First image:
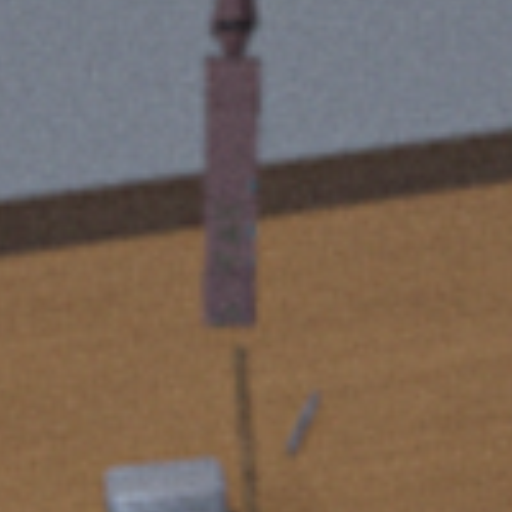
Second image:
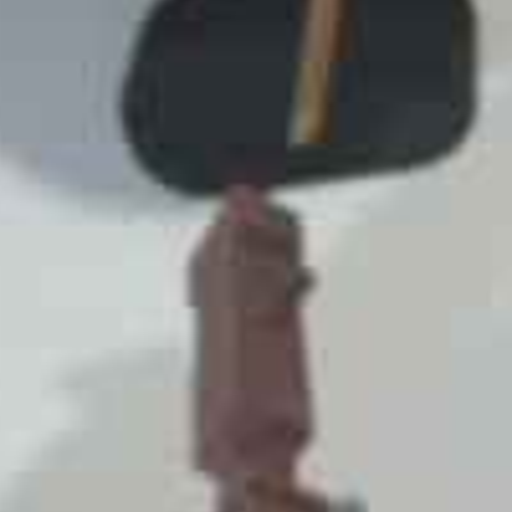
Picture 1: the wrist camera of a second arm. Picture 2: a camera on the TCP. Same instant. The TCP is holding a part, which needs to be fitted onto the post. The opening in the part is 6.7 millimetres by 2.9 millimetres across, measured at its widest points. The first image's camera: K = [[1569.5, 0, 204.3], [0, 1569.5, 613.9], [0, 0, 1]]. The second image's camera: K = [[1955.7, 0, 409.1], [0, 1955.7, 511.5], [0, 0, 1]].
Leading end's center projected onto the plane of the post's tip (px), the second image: (250, 198)
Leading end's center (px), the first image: (229, 319)
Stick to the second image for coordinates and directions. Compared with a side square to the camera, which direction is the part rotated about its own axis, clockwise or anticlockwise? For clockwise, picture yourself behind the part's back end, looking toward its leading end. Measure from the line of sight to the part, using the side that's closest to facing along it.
Clockwise
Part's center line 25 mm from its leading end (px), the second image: (249, 355)
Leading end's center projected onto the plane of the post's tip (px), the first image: (233, 370)
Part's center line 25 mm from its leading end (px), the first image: (231, 169)
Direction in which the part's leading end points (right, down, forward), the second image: [-0.09, -0.61, 0.79]
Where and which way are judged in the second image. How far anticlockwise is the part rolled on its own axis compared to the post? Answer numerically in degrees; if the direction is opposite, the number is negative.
-6
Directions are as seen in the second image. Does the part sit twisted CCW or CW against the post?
It sits twisted 6° CW.
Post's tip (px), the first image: (239, 349)
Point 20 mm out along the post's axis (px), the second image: (294, 215)
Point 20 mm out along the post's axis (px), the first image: (232, 239)
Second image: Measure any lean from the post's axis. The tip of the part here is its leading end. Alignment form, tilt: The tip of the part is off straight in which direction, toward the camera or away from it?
The tip is off straight by 3° away from the camera.
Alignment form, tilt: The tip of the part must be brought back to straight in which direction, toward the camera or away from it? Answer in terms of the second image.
The tip must be brought back 3° toward the camera.
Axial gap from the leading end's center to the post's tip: 9 mm
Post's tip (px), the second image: (306, 126)
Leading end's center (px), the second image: (243, 239)
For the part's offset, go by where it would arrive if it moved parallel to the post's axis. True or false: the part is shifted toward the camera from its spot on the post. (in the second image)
False
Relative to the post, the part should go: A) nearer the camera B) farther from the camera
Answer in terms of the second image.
A
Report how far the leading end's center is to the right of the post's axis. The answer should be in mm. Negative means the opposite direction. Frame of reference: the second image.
-5
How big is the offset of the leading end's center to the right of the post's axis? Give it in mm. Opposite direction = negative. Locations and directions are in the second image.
-5
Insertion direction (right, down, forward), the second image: [0.03, -0.64, 0.77]
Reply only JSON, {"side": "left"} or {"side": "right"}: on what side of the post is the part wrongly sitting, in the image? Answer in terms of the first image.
{"side": "left"}
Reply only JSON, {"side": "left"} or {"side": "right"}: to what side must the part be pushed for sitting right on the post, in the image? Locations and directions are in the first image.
{"side": "right"}
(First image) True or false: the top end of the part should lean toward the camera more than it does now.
True
